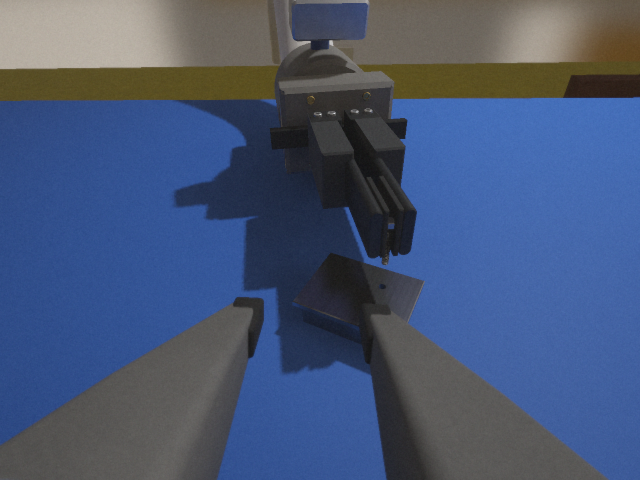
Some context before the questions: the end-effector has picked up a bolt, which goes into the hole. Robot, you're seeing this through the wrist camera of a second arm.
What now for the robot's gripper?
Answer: It's lined up and straight, so push it straight in.
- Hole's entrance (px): [382, 286]
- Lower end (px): [384, 263]
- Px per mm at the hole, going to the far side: 1.6
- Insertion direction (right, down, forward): [0.03, 0.80, 0.60]
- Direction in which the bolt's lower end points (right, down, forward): [0.03, 0.80, 0.60]
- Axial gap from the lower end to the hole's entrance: 13.8 mm
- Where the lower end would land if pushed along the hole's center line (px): [382, 286]
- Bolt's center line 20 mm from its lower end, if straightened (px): [389, 224]
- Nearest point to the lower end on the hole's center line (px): [384, 263]
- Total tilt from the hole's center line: 0.0 degrees
